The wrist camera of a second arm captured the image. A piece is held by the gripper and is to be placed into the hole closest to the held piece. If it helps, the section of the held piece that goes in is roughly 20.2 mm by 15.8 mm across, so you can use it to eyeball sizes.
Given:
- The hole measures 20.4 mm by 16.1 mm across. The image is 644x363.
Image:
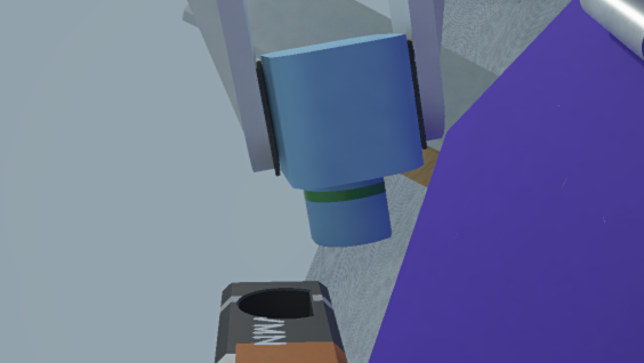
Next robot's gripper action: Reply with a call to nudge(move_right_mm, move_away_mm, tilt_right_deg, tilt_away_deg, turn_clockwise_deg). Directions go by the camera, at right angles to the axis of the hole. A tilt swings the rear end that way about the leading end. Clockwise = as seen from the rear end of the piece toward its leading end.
nudge(-15.9, -0.3, 9, 0, 4)
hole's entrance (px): (284, 302)
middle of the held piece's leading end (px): (358, 233)
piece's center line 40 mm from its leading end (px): (328, 46)
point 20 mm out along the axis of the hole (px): (284, 213)
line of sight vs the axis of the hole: 71°
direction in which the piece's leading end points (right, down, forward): [0.17, 0.96, 0.22]
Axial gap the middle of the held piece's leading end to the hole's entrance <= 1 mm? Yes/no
no
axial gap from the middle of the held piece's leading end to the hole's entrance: 15.5 mm
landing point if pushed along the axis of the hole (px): (357, 302)
